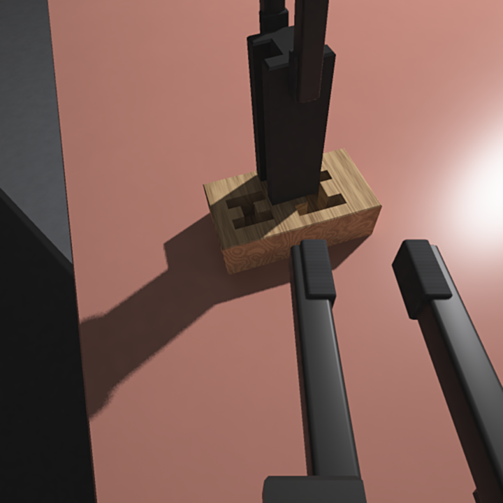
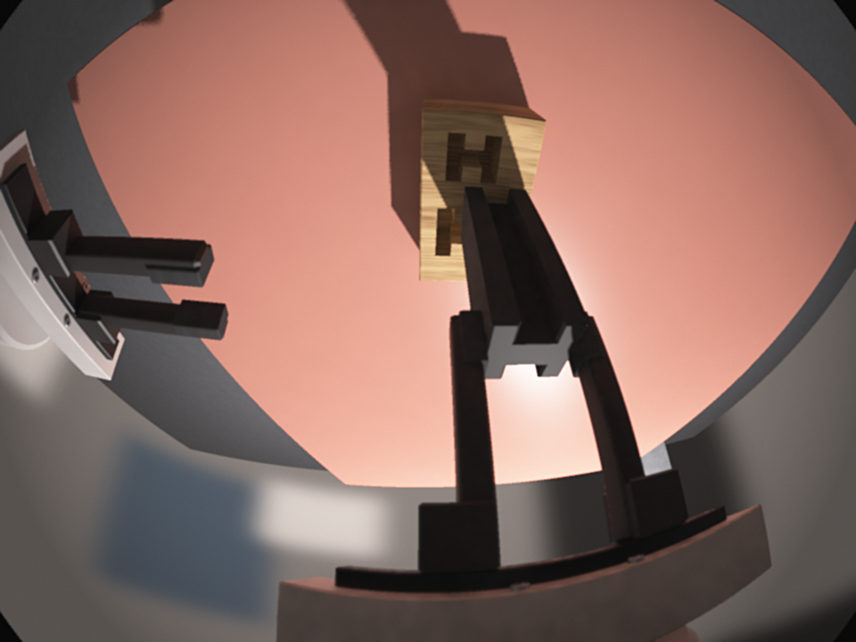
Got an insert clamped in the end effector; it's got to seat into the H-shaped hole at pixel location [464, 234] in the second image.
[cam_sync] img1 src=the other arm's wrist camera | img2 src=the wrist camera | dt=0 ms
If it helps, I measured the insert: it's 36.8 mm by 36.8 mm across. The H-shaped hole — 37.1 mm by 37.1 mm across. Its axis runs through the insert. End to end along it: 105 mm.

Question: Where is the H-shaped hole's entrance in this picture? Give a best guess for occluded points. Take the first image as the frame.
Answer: [314, 191]
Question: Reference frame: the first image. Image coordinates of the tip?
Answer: [286, 183]
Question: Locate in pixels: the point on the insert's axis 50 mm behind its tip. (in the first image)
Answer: [287, 130]
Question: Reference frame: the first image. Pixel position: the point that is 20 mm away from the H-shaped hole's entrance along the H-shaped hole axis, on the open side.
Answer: [316, 172]
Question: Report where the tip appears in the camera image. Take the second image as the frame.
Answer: [492, 213]
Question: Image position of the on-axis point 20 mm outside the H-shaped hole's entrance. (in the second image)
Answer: [467, 252]
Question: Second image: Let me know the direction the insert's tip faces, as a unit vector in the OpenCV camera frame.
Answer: [0.00, -0.75, 0.66]
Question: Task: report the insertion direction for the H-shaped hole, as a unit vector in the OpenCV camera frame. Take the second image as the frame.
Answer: [0.00, -0.75, 0.66]
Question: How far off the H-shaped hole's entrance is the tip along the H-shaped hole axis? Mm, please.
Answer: 0.2 mm
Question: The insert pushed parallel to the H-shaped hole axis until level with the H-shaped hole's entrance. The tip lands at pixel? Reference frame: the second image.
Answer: [491, 213]
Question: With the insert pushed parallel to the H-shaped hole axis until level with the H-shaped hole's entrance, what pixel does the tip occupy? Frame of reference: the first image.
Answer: [286, 183]
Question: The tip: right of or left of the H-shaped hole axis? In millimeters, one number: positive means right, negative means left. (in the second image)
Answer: 19.8
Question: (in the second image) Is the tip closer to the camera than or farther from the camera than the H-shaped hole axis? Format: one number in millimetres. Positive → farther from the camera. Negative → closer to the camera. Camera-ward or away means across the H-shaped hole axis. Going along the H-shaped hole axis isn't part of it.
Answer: -11.2
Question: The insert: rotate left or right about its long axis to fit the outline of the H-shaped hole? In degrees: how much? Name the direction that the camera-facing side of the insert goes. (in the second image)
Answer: Right, 2°
